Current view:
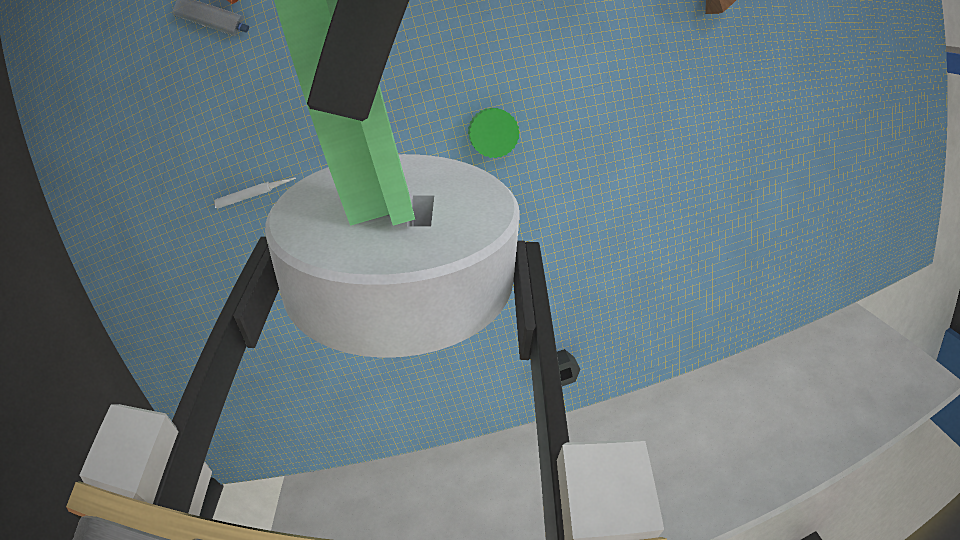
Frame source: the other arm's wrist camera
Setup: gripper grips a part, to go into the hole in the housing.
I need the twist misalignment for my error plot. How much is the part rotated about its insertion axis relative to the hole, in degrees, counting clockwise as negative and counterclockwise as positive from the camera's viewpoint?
12°
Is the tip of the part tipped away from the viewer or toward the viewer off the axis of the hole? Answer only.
away
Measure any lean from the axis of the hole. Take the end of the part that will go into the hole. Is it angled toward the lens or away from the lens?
Away from the lens
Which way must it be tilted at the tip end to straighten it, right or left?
left
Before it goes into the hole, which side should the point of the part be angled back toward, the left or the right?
It should be angled back toward the left.
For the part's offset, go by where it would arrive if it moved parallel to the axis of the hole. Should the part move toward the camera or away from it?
away
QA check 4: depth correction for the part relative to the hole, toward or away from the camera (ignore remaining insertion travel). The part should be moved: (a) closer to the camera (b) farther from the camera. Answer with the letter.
b
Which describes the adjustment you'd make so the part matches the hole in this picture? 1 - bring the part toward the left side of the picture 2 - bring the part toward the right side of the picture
2
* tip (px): [380, 211]
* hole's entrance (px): [401, 210]
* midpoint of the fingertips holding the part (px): [338, 95]
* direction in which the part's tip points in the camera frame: [0.16, 0.75, 0.64]
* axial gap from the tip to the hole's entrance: 1.6 mm
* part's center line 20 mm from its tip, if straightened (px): [374, 124]
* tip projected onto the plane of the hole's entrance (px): [381, 218]
